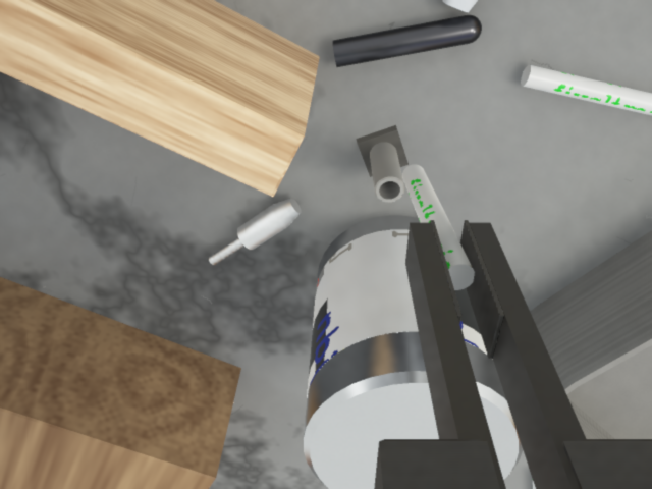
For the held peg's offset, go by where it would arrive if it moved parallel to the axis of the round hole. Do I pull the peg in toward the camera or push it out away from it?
Push it out away from the camera, 8.0 mm.
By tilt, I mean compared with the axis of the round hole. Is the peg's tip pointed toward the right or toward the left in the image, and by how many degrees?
Toward the left, 4°
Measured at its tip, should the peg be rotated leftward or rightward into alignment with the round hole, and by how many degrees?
Rightward, 4°
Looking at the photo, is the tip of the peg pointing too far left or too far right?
It's pointing too far left.
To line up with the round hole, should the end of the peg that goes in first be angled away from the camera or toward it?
toward
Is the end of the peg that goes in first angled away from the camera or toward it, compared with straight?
away
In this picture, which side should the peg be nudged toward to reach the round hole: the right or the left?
It should be nudged toward the left.
